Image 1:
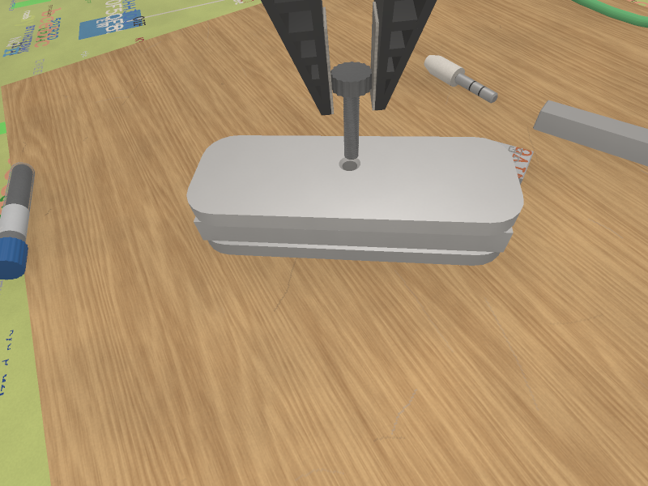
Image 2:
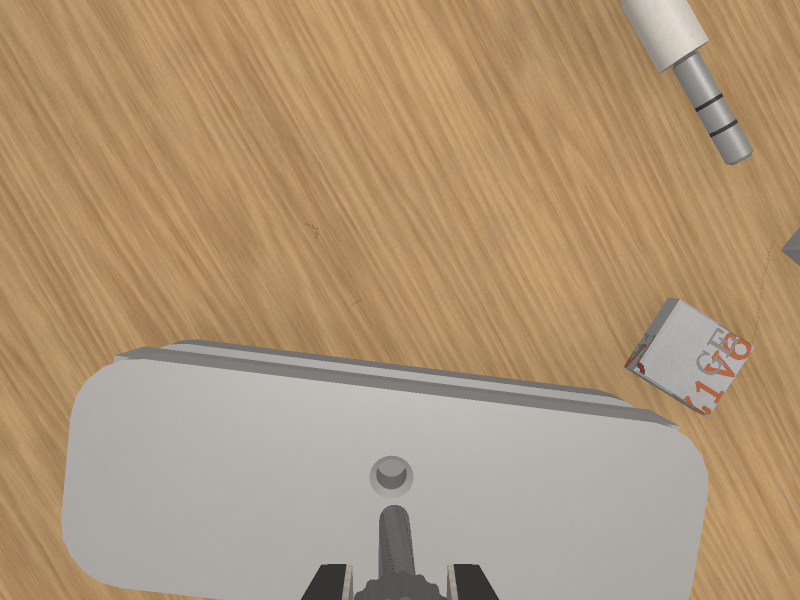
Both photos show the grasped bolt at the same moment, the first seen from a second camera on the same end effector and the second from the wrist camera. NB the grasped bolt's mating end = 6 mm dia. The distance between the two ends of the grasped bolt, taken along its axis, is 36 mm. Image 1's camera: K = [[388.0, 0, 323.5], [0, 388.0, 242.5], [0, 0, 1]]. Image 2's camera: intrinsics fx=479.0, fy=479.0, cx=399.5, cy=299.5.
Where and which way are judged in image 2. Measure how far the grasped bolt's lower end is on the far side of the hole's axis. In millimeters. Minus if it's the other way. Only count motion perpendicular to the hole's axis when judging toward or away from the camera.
4.7
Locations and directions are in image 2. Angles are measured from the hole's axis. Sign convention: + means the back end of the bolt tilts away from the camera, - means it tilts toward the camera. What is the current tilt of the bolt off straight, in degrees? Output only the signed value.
-3
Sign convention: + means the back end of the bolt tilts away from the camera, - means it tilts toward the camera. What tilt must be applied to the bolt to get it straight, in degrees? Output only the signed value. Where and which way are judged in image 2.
+3
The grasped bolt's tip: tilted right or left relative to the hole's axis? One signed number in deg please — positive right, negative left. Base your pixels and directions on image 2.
-1
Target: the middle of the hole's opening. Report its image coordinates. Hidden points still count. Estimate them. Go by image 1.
[349, 163]
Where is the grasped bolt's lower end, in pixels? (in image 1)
[351, 155]
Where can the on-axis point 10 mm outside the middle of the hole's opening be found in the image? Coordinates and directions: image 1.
[349, 145]
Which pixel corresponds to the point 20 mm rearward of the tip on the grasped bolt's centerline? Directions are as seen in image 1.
[351, 112]
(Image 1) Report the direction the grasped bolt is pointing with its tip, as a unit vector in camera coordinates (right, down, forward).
[0.05, 0.63, 0.77]
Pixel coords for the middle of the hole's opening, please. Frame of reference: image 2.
[391, 477]
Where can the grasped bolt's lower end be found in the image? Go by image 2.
[394, 518]
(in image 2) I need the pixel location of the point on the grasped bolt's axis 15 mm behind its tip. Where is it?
[396, 561]
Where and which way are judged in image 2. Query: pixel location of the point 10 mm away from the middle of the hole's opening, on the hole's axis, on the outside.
[391, 499]
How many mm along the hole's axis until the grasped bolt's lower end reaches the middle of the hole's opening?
8.5 mm
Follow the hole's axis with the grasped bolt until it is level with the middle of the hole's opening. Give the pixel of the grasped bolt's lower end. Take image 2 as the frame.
[394, 498]
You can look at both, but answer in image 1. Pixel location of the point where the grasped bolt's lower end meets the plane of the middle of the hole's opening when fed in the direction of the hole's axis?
[351, 170]
